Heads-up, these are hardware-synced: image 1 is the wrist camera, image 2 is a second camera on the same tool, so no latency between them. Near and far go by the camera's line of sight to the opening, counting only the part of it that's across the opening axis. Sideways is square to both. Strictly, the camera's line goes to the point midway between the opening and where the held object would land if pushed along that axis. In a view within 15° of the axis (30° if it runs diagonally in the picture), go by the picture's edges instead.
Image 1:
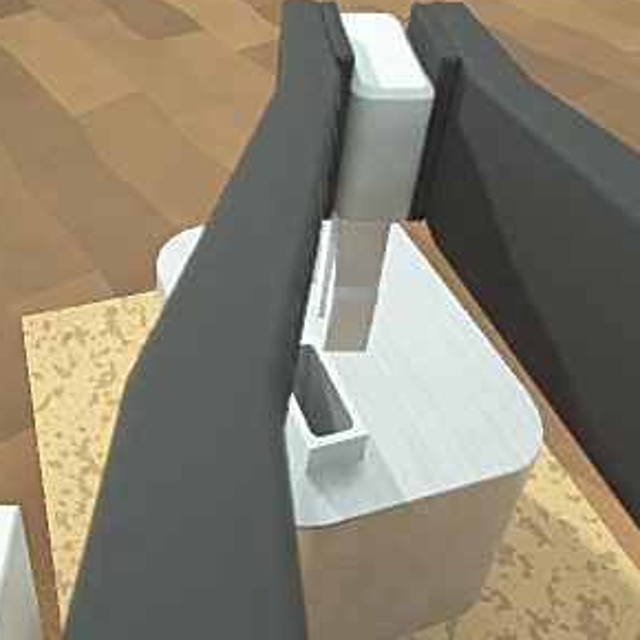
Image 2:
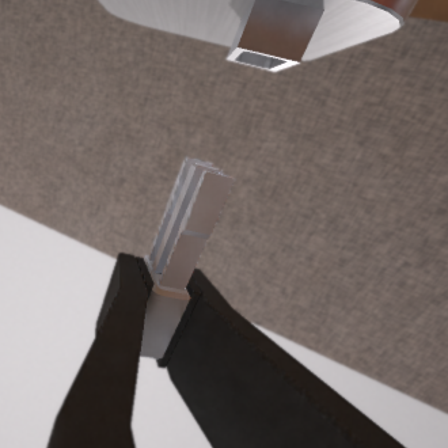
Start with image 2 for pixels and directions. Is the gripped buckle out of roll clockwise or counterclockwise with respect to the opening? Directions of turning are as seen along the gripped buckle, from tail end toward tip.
Clockwise

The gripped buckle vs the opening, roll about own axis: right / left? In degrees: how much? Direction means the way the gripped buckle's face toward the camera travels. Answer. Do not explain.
Right, 16°

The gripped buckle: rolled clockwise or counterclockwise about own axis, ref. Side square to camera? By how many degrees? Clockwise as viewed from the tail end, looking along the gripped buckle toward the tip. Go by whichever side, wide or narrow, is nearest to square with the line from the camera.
Clockwise, 22°

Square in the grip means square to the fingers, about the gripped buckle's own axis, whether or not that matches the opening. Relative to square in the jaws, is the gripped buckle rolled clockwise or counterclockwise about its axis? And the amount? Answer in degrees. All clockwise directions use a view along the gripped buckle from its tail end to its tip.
0°

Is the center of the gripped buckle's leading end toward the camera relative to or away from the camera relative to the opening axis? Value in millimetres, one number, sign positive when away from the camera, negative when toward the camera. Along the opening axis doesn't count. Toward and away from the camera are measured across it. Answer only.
-1.8

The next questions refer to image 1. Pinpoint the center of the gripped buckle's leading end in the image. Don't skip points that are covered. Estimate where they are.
[336, 312]

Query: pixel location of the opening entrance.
[312, 387]

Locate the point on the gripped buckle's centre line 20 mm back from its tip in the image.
[353, 209]

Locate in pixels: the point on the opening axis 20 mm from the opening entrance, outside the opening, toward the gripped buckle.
[325, 301]

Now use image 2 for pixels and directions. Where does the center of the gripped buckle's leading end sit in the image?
[208, 166]

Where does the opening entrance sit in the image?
[258, 60]

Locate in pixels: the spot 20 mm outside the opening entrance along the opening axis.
[212, 170]

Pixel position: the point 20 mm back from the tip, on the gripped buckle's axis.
[173, 252]

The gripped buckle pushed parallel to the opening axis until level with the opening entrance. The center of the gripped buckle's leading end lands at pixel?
[253, 58]

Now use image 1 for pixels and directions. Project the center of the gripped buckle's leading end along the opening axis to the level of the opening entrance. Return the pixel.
[323, 394]

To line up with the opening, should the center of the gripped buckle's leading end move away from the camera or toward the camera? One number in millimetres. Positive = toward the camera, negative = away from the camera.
-0.9

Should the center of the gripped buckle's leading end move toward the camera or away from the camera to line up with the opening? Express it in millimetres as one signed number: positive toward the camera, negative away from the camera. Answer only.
-0.9
